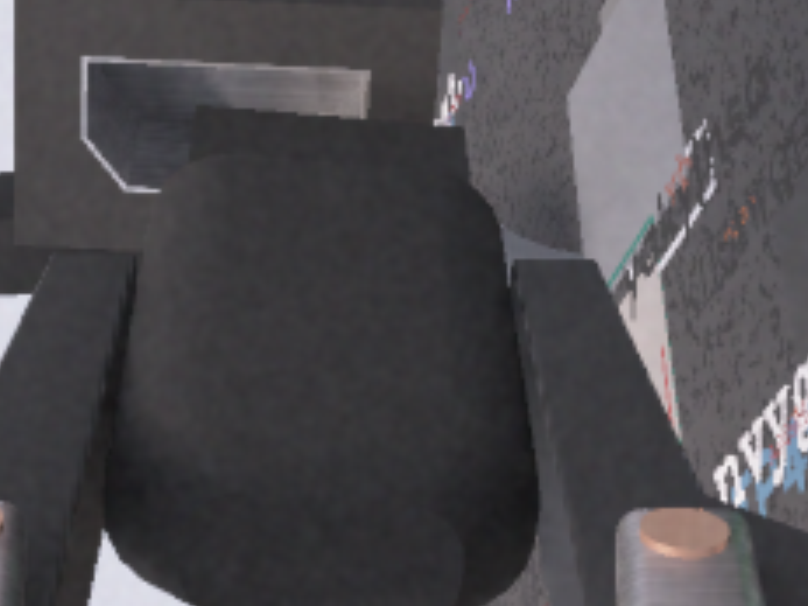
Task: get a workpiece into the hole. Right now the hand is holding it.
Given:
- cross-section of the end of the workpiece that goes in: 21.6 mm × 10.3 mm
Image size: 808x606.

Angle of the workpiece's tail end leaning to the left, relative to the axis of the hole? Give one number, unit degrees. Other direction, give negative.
0
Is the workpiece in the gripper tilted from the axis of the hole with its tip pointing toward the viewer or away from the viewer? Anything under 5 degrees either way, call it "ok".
ok
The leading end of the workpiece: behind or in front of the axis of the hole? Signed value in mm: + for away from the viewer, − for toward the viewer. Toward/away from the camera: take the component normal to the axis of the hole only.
2.9
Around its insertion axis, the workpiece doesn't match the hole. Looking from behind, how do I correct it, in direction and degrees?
Counter-clockwise by 2°
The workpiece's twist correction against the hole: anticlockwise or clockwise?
The twist correction is anticlockwise.
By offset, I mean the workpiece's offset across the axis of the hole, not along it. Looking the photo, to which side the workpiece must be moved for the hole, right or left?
Left
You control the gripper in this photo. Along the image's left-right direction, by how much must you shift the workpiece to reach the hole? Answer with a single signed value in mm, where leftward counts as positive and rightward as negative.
+8.4 mm
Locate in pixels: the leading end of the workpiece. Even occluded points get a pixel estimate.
(324,172)
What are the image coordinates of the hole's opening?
(224,130)
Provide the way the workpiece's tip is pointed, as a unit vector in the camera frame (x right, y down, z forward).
[0.01, -0.36, 0.93]
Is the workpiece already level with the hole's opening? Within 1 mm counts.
yes
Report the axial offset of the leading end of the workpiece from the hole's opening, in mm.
0.7 mm
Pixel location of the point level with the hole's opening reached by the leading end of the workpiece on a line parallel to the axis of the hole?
(324,168)
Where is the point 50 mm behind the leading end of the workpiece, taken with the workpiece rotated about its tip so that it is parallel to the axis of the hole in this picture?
(320,527)
